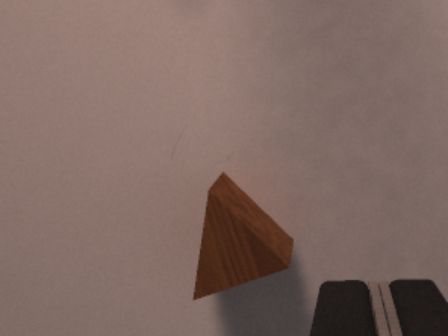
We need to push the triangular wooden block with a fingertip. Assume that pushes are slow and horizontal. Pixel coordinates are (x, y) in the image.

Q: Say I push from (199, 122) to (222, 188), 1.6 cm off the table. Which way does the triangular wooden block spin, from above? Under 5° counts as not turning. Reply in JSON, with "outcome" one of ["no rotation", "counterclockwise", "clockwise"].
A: {"outcome": "no rotation"}
